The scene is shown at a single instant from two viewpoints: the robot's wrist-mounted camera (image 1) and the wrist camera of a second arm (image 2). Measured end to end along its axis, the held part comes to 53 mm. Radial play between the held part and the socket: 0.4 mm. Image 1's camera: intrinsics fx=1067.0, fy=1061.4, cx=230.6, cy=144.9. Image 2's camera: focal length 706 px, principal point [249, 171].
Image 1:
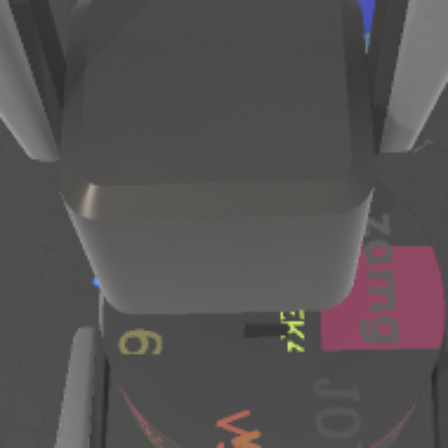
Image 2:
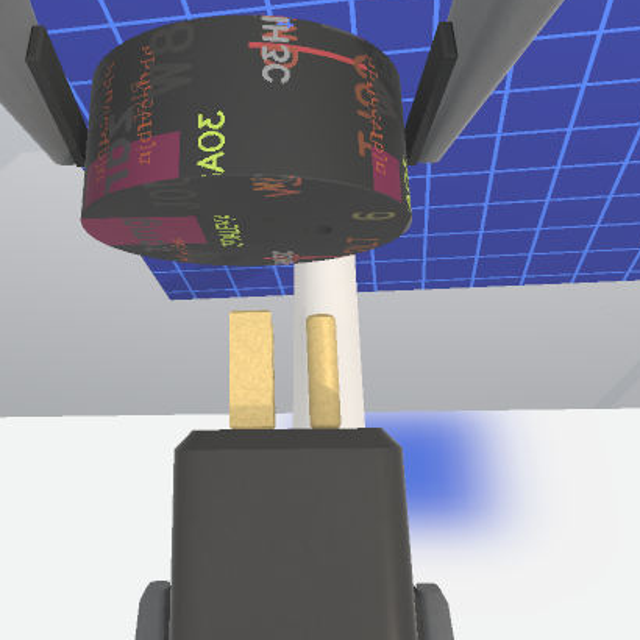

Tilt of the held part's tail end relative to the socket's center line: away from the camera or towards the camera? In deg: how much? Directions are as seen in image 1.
0°
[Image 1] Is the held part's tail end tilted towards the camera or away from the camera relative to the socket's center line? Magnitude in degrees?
0°
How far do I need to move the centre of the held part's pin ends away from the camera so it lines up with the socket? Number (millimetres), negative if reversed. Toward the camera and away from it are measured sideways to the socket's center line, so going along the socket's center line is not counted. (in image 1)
0
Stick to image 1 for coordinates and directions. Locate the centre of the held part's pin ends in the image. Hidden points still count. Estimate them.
[230, 262]
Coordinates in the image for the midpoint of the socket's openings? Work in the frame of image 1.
[232, 291]
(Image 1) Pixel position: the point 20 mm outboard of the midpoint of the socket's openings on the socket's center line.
[229, 245]
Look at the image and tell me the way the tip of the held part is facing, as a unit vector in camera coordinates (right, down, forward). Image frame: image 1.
[0.03, 0.45, 0.89]
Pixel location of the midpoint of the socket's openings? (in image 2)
[282, 231]
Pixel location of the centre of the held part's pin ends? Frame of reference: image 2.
[284, 316]
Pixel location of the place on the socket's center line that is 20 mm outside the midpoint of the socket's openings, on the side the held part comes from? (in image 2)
[285, 352]
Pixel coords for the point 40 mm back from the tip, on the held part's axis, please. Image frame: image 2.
[291, 599]
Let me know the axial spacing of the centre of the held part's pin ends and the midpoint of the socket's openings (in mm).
14 mm
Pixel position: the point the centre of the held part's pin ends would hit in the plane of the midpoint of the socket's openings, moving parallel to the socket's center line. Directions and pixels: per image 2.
[282, 230]
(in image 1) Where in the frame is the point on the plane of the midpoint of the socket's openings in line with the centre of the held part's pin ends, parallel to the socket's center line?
[233, 294]
